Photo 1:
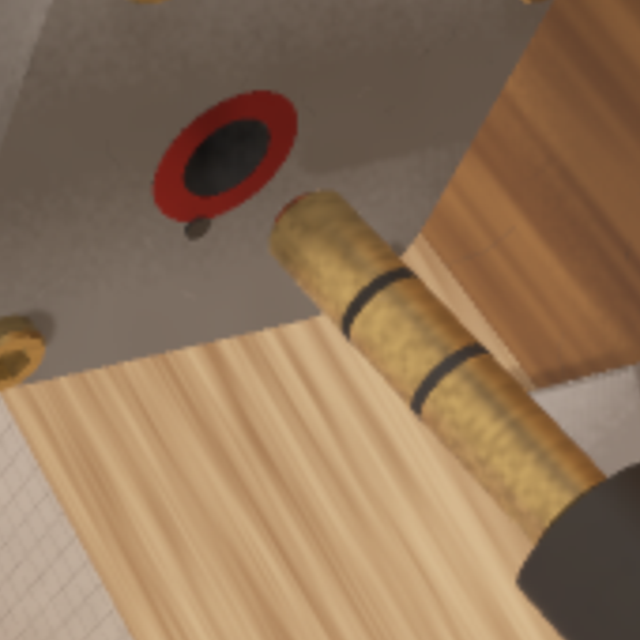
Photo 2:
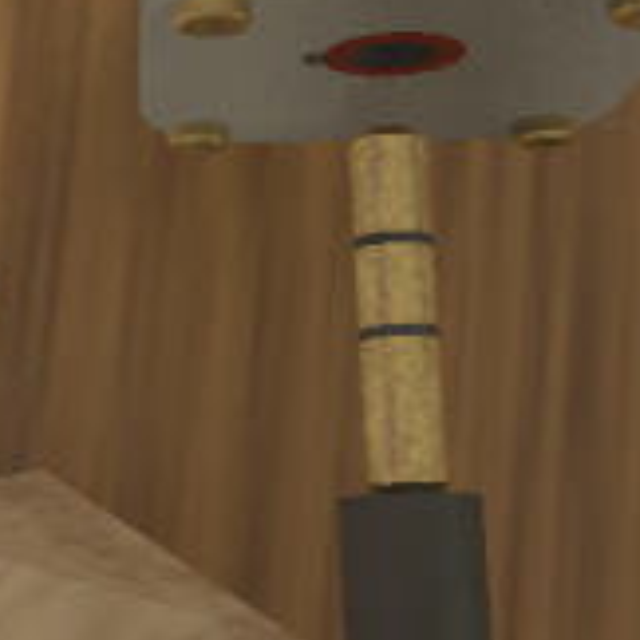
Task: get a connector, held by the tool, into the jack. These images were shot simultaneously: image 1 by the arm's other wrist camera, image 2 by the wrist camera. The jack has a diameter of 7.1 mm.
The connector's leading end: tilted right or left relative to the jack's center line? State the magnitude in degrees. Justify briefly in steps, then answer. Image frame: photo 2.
Leading end at (386, 132)
30 mm back along its center line: (408, 496)
If it were straight, that would be at (399, 496)
The difference has a component of 8.8 px right
At about 12.91 px/mm, that's 8.8 / 12.91 = 0.7 mm
Its rear end leans asin(0.7 / 30) = 1° that way, so its leading end points left
Answer: Left, 1 degree
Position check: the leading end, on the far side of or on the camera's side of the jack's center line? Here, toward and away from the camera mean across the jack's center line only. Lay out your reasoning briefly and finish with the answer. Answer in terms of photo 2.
Photo 2: leading end at (386, 132), jack at (393, 54)
Photo 1: leading end at (298, 216), jack at (227, 157)
Let g be the gap along the axis, d the offset away from photo 2's camera, and s the offset to the right in photo 2
s ≈ -0.7 mm
In photo 2 it looks 6.4 mm out along the axis: 0.95 g + 0.3 d = 6.4
In photo 1 it looks 1.0 mm across the axis (right is positive): 0.74 d + 0.67 s = 1.0
Solving: g = 6.1 mm, d = 2.0 mm
Answer: Far side
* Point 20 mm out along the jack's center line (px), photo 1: (402, 358)
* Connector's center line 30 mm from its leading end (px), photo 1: (585, 526)
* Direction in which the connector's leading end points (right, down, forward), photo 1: [-0.66, -0.68, 0.32]
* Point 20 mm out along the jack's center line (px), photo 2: (401, 293)
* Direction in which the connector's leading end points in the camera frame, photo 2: [-0.01, -0.98, 0.19]
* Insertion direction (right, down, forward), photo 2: [0.01, -0.98, 0.19]
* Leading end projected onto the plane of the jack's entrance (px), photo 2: (384, 62)
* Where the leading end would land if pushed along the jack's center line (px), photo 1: (248, 160)
